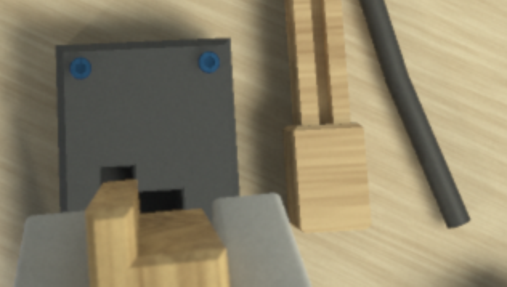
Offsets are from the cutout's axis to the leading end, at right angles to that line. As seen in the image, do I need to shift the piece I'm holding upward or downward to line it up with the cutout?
downward
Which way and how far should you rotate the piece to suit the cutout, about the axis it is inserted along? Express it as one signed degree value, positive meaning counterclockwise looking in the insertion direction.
-2°
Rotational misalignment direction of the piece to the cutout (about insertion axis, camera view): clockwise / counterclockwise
counterclockwise
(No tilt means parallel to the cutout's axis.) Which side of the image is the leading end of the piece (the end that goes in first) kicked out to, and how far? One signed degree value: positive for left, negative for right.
-2°
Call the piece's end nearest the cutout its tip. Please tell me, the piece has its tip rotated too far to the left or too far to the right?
Too far to the right.
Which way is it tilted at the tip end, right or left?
right
